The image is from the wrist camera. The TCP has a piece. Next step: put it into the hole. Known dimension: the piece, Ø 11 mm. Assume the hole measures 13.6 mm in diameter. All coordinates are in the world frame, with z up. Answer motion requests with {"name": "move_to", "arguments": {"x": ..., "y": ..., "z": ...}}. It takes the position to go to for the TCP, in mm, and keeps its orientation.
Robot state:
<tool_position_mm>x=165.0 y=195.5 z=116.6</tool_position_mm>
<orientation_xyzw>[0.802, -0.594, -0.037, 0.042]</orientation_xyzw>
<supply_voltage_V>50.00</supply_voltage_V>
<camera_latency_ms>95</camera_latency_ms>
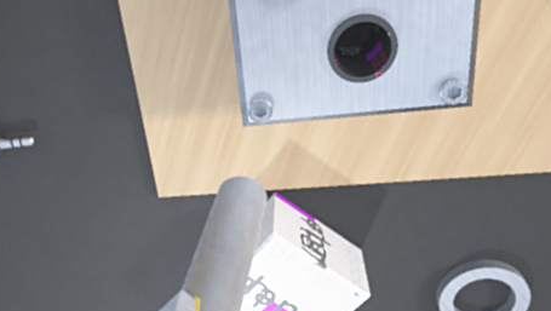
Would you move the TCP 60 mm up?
{"name": "move_to", "arguments": {"x": 165.0, "y": 195.5, "z": 176.6}}
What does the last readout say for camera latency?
95 ms
